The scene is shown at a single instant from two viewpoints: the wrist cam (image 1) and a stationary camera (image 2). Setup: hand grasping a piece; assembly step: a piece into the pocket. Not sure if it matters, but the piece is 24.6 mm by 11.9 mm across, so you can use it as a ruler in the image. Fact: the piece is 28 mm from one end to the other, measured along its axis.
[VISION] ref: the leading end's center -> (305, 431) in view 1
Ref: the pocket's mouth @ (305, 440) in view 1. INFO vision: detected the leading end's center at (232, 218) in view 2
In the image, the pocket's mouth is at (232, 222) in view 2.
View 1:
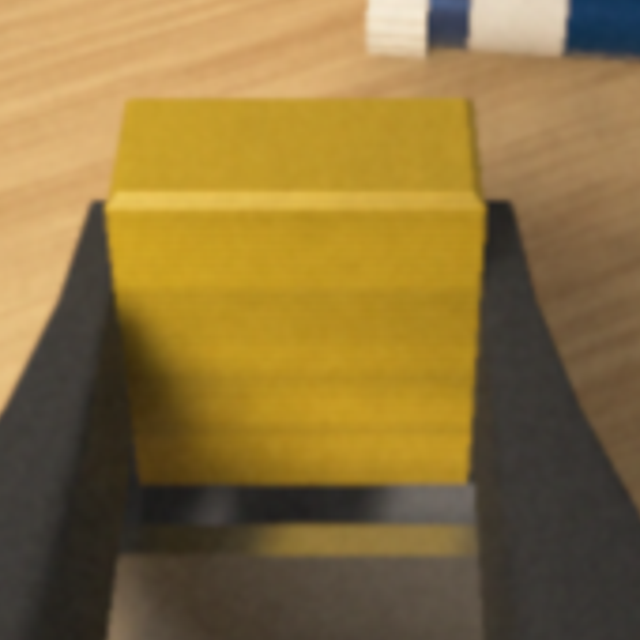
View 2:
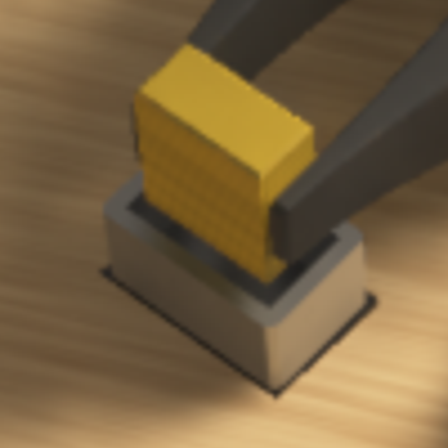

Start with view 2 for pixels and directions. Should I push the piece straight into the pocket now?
Yes. It's lined up and straight, so slide it straight in.
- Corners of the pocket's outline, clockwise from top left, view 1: (130, 365), (485, 365), (499, 524), (106, 524)
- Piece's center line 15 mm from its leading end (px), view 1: (301, 290)
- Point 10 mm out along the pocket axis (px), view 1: (303, 349)
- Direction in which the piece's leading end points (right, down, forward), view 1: [0.00, 0.78, 0.63]
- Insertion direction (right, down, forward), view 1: [0.00, 0.78, 0.63]
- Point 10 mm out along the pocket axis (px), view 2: (229, 184)
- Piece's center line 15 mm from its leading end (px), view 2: (227, 161)
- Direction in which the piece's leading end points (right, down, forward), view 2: [0.04, 0.52, 0.85]
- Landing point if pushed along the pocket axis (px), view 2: (232, 222)
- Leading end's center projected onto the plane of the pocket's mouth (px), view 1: (305, 440)
